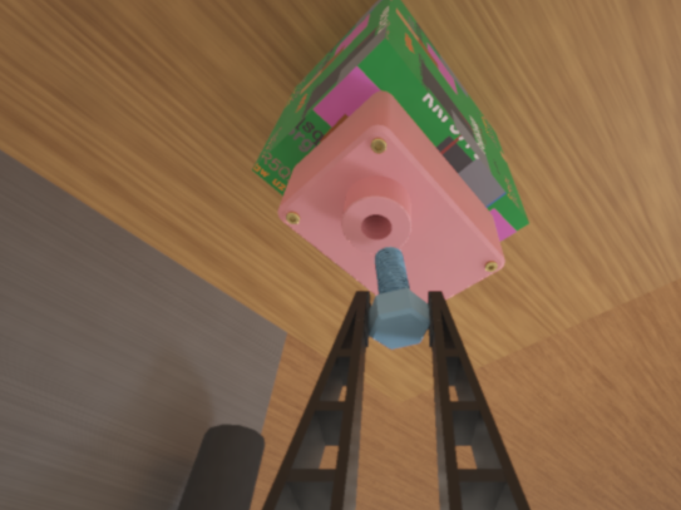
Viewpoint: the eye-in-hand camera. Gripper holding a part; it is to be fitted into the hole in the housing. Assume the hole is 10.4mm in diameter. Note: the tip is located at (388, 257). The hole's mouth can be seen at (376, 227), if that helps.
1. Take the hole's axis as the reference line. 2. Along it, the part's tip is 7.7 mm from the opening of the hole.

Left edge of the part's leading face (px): (374, 257)
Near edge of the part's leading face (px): (389, 246)
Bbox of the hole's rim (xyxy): [360, 214, 392, 239]
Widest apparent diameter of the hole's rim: 31 px
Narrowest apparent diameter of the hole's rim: 25 px
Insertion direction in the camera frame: [0.00, -0.69, 0.72]
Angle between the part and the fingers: 7°
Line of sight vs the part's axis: 41°
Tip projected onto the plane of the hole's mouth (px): (389, 243)
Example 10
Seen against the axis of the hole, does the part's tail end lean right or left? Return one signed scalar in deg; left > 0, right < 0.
-7
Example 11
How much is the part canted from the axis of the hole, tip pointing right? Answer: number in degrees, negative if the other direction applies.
-7
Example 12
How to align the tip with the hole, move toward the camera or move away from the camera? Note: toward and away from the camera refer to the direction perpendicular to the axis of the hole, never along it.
Toward
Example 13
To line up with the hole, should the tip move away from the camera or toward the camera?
Toward
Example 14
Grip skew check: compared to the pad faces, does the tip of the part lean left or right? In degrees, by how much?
7° left
